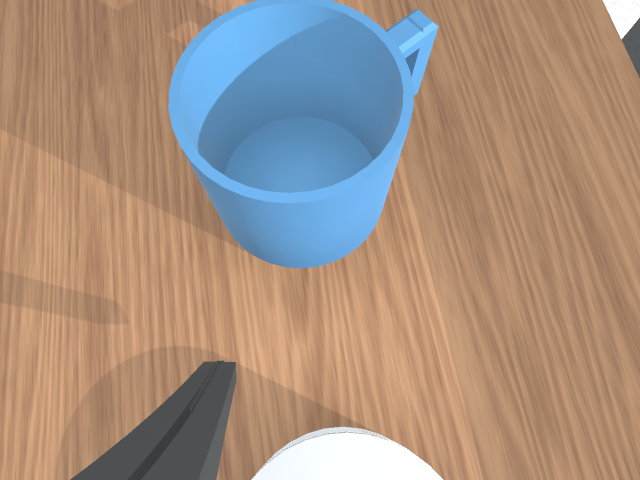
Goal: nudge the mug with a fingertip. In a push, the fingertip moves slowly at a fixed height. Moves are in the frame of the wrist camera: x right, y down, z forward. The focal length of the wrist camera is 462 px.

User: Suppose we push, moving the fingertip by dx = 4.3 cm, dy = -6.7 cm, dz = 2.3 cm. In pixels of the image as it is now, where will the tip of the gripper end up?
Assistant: (333, 196)

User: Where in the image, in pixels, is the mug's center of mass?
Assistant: (308, 148)

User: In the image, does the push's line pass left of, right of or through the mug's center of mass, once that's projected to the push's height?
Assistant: Right of it

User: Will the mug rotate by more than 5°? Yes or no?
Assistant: Yes

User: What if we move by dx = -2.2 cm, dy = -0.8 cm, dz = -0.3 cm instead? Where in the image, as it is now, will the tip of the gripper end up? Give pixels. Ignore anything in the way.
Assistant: (160, 351)
